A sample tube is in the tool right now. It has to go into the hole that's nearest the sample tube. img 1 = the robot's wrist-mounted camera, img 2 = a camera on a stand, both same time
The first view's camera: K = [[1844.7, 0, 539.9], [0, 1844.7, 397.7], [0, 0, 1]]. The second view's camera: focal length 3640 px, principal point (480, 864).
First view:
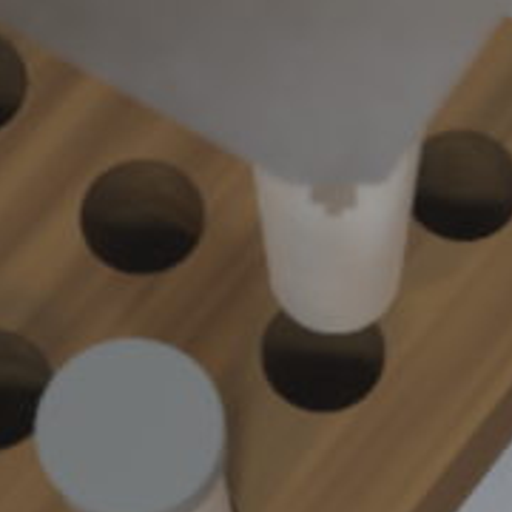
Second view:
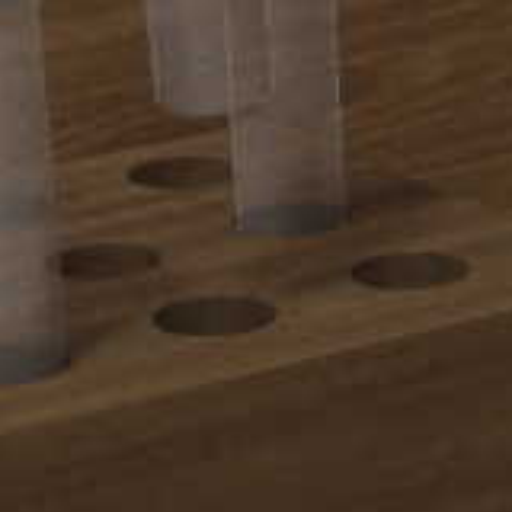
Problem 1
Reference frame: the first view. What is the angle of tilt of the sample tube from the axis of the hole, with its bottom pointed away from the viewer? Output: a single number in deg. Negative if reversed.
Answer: 6.0
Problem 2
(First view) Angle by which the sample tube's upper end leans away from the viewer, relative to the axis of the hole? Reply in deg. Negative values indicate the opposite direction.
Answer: -6.0
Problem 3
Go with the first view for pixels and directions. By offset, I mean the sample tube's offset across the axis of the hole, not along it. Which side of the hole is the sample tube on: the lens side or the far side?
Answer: the far side
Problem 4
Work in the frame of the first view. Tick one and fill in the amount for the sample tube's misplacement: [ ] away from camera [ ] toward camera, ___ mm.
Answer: Away from camera, 1.6 mm
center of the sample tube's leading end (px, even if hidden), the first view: (335, 271)
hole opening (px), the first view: (323, 352)
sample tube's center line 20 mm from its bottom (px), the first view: (335, 227)
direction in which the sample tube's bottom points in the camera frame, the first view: [-0.11, 0.15, 0.98]
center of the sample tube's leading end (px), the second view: (216, 100)
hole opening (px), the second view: (214, 316)
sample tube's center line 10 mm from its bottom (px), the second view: (208, 20)
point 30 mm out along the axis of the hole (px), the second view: (199, 76)
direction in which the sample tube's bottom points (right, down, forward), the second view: [0.06, 0.84, 0.54]
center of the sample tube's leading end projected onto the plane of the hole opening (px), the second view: (229, 313)
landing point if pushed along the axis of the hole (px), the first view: (334, 340)
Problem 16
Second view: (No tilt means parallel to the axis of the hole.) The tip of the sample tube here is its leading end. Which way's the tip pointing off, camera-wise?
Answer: Away from the camera.
